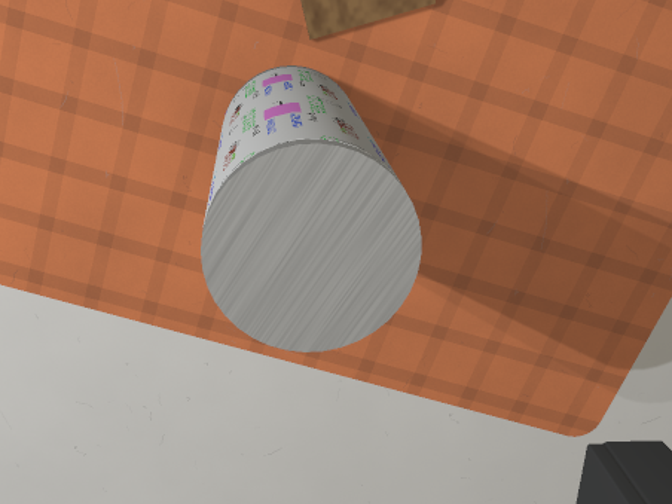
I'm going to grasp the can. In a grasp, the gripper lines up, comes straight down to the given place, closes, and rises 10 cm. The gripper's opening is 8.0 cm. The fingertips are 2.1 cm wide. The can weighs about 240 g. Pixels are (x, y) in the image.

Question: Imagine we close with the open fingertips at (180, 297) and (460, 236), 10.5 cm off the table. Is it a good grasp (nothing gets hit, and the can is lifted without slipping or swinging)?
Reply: Yes.
